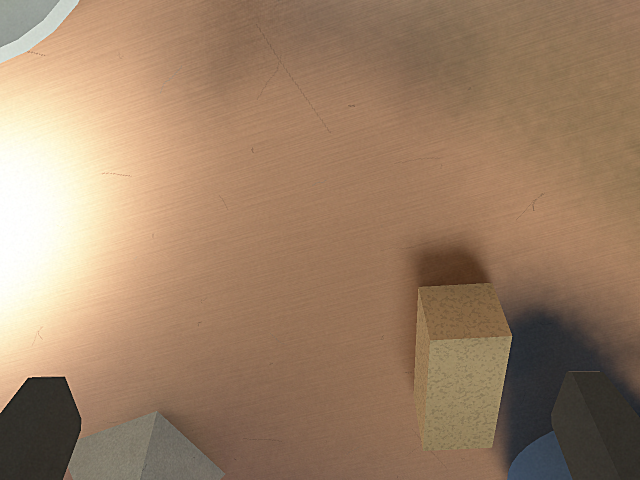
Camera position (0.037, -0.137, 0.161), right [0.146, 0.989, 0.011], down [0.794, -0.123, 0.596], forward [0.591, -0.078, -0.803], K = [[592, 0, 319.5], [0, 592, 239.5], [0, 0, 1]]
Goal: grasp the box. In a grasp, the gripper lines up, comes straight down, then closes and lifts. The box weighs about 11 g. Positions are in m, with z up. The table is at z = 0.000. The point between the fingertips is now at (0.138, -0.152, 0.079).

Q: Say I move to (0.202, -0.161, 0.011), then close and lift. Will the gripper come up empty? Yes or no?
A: Yes

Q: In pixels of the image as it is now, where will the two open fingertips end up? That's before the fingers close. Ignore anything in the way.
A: (176, 361) and (456, 358)

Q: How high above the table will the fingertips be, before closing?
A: 0.011 m

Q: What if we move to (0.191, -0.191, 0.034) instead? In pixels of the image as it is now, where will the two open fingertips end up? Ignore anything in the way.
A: (67, 402) and (379, 398)

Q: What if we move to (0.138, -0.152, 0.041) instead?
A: (119, 283) and (511, 280)
